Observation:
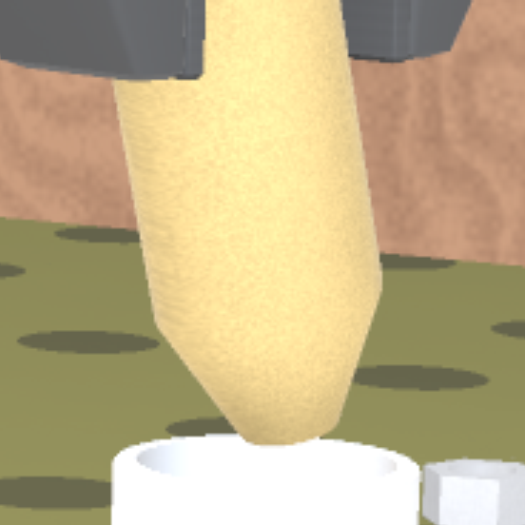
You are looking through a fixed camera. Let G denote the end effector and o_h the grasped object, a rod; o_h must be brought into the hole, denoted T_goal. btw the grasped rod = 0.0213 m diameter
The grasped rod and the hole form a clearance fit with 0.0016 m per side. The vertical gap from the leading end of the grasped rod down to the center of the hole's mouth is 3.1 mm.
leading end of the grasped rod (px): [289, 426]
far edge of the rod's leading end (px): [288, 407]
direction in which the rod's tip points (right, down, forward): [0.20, 0.88, 0.42]
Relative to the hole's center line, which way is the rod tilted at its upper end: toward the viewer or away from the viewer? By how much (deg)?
toward, 12.4°
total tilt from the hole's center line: 16.4°
